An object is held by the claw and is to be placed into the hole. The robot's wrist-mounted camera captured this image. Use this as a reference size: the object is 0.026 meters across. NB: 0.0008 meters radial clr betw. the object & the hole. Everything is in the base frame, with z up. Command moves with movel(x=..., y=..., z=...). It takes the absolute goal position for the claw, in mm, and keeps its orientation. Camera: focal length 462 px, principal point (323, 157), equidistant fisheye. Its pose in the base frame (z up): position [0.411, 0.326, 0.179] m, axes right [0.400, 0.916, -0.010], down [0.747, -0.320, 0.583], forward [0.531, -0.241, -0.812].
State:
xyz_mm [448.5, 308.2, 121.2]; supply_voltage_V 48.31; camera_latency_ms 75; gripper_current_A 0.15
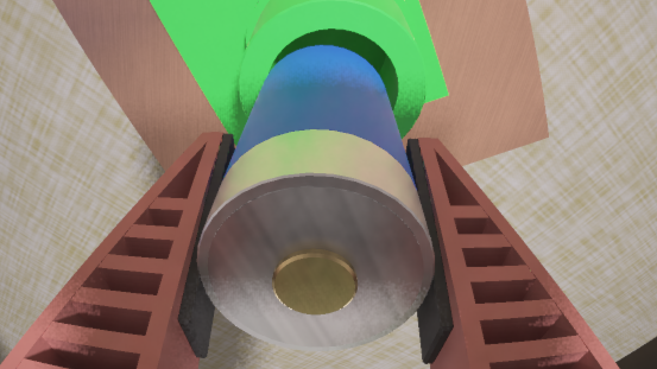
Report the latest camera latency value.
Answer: 75 ms
